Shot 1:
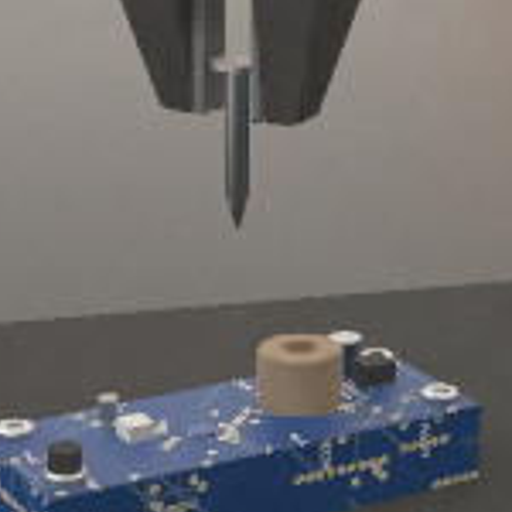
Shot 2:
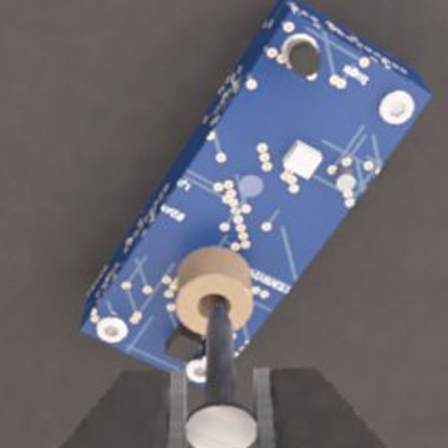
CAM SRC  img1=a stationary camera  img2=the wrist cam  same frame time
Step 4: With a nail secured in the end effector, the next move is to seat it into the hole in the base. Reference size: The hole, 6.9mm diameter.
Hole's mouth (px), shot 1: [300, 346]
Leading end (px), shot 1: [237, 228]
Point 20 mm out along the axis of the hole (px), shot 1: [301, 243]
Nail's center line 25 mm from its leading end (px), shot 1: [237, 85]
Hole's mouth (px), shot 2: [214, 306]
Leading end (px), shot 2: [219, 303]
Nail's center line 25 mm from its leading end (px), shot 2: [220, 410]
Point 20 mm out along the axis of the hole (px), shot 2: [214, 370]
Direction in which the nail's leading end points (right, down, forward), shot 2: [-0.01, -0.27, 0.96]
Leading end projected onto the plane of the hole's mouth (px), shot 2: [217, 216]
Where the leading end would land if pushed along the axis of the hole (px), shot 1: [237, 381]

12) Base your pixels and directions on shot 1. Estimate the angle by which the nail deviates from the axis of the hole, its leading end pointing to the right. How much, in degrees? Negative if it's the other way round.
0

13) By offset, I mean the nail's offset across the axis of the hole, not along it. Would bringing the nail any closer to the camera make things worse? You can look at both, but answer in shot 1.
Yes

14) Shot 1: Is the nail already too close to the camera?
Yes

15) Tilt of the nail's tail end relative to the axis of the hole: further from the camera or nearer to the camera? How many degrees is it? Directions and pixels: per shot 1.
0 degrees

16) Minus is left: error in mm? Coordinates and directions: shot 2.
0.9 mm

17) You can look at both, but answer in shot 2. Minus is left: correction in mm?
-0.9 mm
